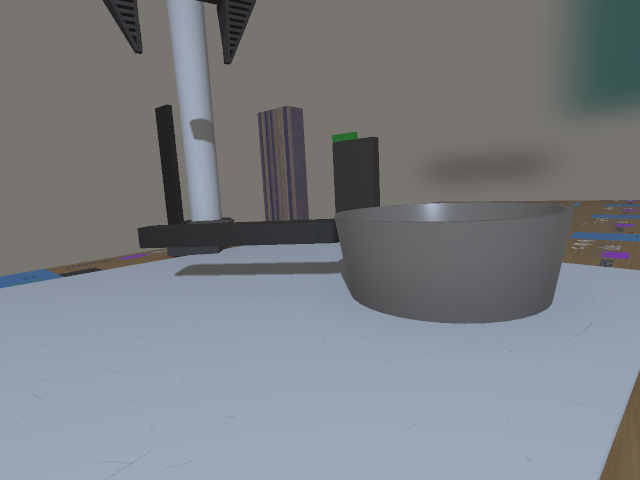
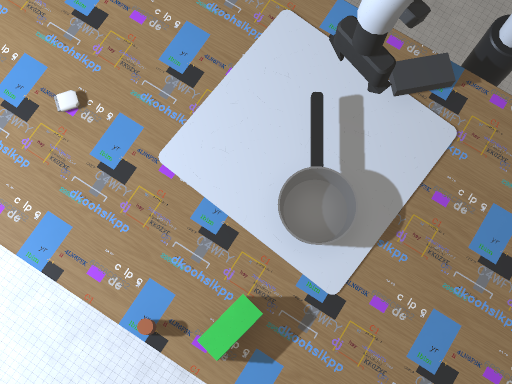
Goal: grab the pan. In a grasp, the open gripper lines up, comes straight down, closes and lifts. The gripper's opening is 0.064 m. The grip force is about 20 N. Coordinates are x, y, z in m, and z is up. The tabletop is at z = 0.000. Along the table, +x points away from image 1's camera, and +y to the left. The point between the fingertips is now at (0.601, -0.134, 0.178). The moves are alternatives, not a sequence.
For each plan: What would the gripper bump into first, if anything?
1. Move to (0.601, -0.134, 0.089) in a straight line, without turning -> Nothing
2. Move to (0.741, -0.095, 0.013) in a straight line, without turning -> The block
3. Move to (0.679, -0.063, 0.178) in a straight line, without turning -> Nothing
